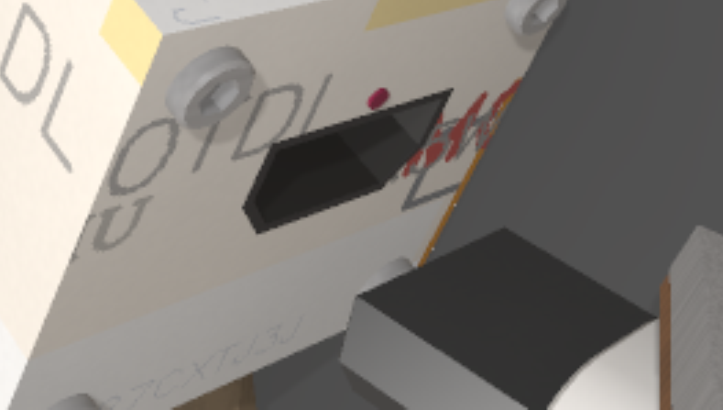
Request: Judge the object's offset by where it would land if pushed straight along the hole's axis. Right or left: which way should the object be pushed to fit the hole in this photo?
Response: It should be pushed to the right.
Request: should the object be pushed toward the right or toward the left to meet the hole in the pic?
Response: toward the right
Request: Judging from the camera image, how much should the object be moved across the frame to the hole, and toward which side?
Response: 3 mm toward the right
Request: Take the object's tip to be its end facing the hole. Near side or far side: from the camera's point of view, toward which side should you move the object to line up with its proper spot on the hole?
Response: Far side
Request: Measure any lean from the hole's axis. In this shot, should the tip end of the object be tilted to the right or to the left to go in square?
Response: It should be tilted to the right.
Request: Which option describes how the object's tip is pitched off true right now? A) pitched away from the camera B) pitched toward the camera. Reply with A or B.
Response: A
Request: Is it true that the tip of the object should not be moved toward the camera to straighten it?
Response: No
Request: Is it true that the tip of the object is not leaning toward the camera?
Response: Yes
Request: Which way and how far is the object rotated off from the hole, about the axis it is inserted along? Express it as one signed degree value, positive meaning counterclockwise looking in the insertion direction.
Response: -4.3°
